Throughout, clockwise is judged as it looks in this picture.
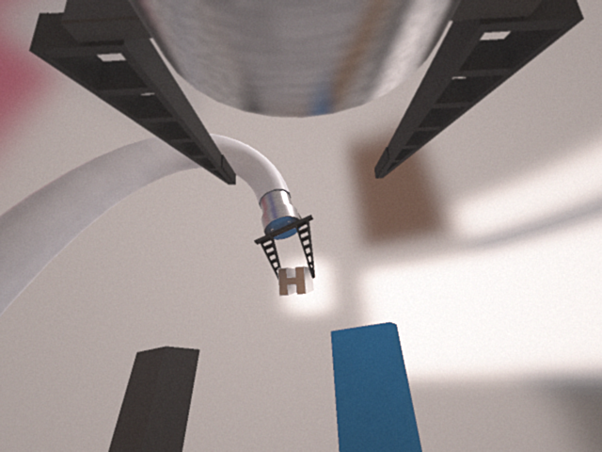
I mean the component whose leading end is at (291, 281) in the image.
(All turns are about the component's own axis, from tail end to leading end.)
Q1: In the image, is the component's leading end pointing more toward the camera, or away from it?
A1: Toward
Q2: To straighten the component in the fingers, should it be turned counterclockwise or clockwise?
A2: Counterclockwise
